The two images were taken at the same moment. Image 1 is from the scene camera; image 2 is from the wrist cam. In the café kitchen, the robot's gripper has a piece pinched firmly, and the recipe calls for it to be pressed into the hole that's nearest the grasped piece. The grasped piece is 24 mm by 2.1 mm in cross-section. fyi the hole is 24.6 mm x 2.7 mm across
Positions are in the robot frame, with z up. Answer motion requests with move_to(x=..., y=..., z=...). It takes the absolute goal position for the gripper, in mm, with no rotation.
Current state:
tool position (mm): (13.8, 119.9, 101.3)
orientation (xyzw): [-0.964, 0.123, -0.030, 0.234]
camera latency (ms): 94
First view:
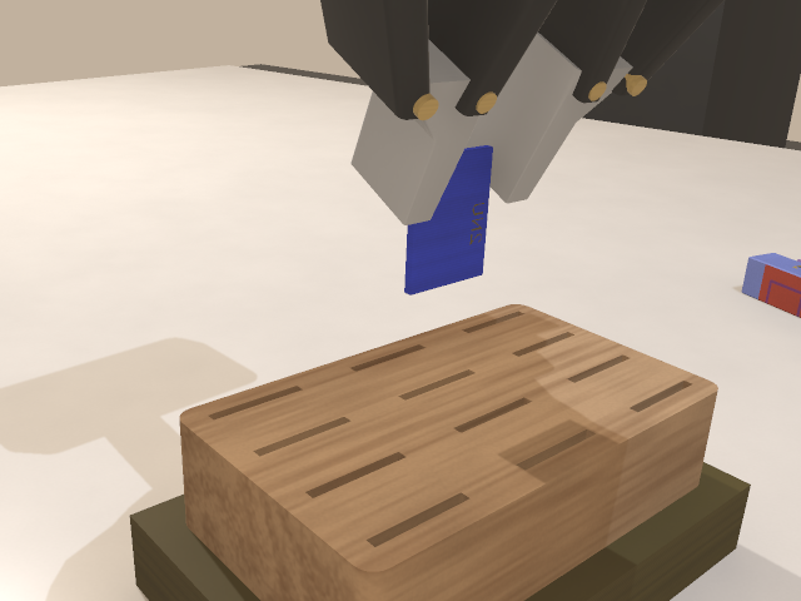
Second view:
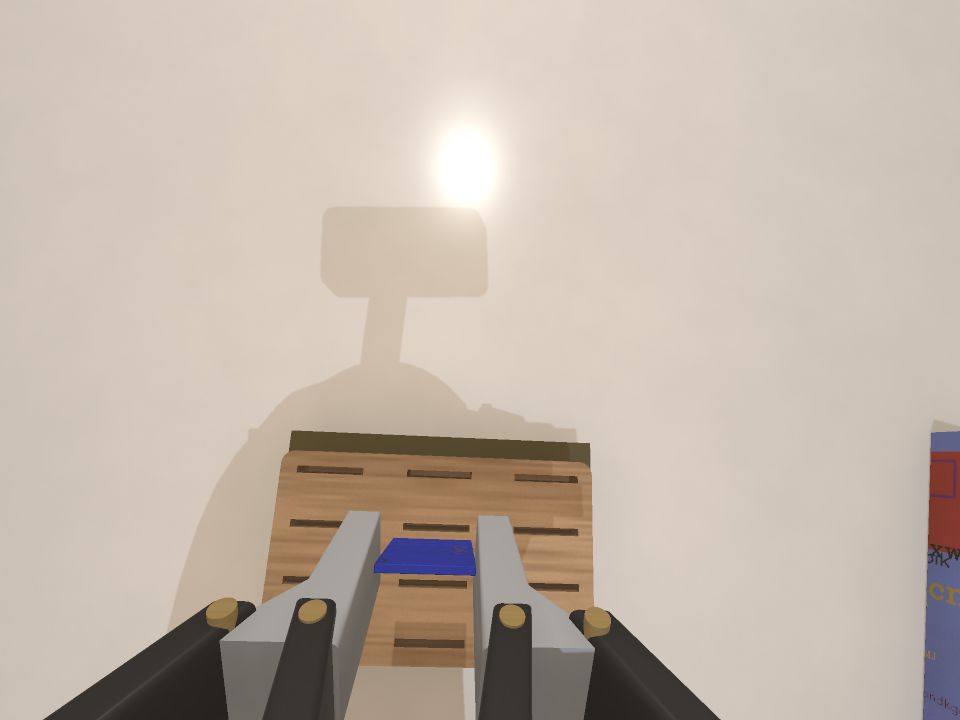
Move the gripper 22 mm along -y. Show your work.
Now at (13.8, 119.9, 101.3)
Move by (0.0, -22.0, 0.0)
x: 13.8 + 0.0 = 13.8
y: 119.9 - 22.0 = 97.9
z: 101.3 + 0.0 = 101.3
=> move_to(x=13.8, y=97.9, z=101.3)
